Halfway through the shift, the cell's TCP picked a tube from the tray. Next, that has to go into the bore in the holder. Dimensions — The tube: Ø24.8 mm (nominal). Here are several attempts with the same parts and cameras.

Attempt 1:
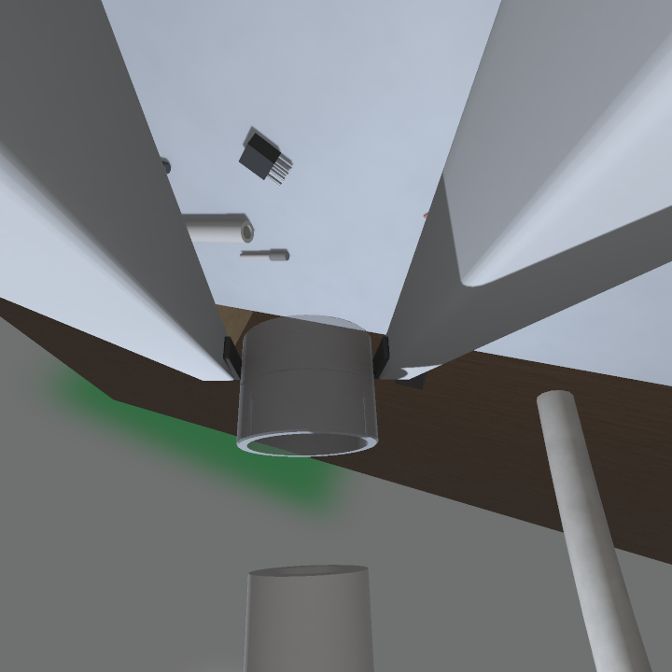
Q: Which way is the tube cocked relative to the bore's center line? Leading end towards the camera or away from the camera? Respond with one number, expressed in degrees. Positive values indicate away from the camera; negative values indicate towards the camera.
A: 0
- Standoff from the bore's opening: 25.5 mm

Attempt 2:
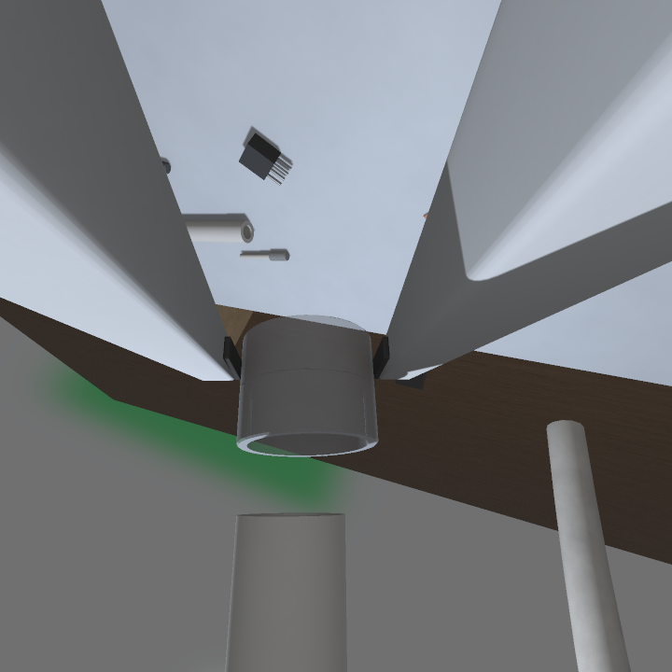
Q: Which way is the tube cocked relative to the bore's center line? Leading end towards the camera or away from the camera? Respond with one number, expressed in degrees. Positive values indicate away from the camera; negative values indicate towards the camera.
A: -3
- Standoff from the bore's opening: 14.5 mm

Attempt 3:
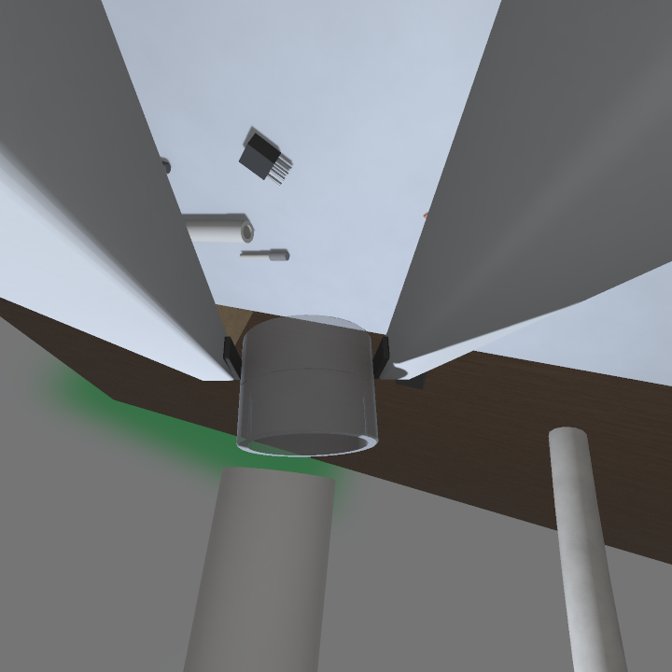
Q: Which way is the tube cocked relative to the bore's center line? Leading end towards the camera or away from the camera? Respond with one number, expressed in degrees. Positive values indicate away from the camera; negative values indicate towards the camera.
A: -3
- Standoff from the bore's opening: 6.6 mm
